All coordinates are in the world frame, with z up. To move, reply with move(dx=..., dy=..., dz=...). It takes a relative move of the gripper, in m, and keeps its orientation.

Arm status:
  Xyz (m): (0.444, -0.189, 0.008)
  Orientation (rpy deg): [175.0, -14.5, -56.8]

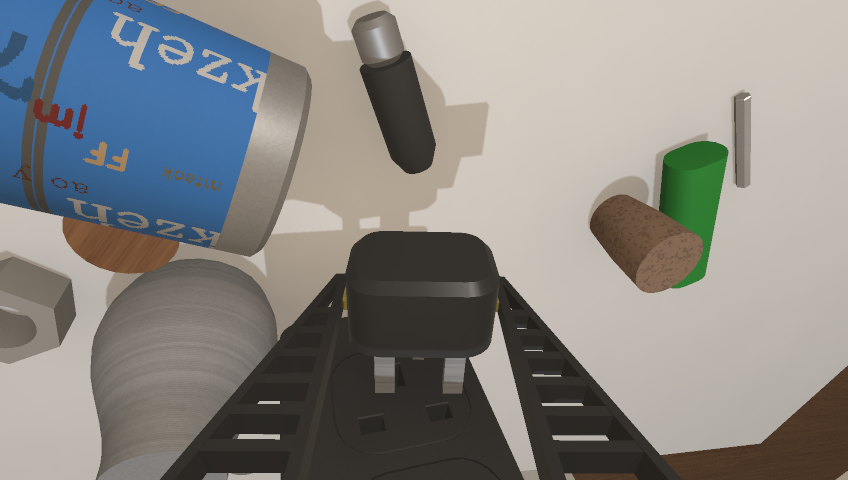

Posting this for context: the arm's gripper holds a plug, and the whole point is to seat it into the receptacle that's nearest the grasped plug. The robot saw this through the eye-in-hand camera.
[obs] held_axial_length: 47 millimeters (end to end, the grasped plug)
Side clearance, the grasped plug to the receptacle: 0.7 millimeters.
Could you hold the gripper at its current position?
move(dx=0.000, dy=0.000, dz=0.000)
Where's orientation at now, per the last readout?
[175.0, -14.5, -56.8]
